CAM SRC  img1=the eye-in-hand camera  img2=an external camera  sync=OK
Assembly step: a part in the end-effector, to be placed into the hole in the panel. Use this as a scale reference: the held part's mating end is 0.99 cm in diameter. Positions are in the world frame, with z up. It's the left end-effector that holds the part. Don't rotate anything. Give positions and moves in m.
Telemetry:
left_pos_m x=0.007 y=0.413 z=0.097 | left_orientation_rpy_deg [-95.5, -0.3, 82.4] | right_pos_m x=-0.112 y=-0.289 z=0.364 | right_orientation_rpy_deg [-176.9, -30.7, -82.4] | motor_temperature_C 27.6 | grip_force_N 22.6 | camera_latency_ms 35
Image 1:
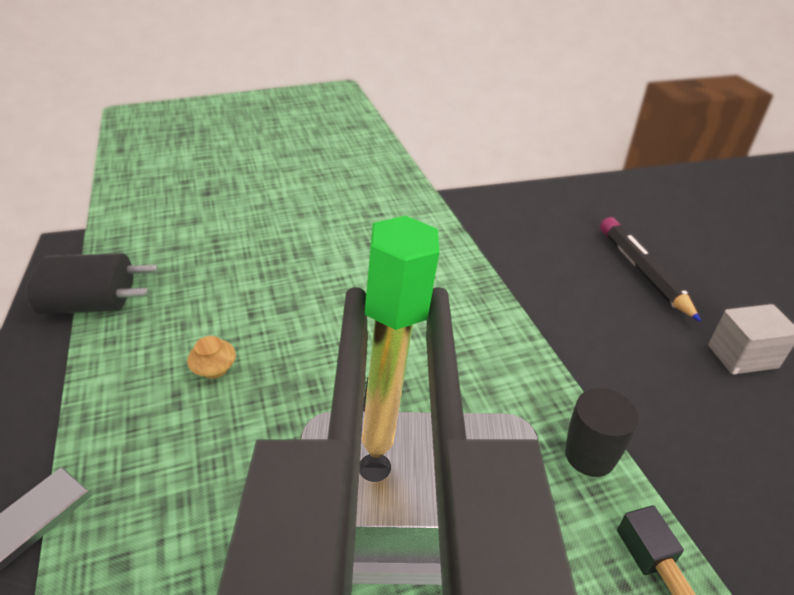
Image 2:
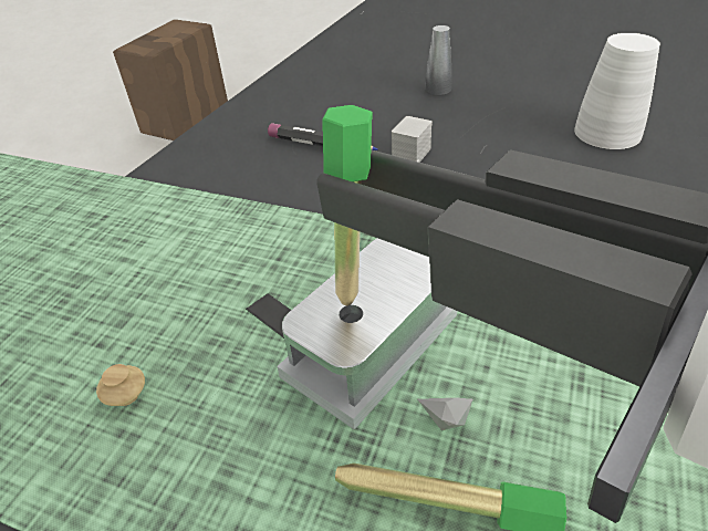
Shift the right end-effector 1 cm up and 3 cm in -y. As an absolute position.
x=-0.112 y=-0.319 z=0.374

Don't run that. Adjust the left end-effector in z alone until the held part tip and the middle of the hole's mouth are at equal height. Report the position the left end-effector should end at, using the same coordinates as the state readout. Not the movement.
x=0.007 y=0.413 z=0.091
